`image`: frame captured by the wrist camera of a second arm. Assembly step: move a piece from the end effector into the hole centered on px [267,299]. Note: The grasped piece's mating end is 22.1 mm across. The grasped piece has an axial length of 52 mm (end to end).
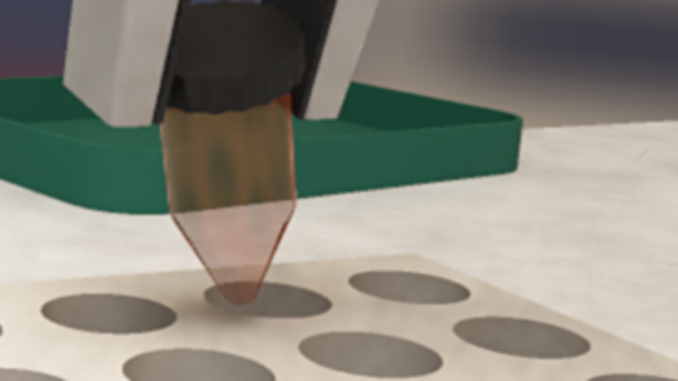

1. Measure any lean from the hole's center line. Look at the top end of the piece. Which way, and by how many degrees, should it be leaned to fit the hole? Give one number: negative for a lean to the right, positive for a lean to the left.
-7°
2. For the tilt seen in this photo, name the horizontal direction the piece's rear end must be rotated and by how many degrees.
Right, 7°
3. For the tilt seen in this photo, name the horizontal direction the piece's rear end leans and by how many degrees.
Left, 7°
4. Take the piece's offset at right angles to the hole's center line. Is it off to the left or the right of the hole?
left
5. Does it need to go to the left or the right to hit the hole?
right
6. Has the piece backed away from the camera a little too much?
No
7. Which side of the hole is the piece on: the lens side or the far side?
the lens side
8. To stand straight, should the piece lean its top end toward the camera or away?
away
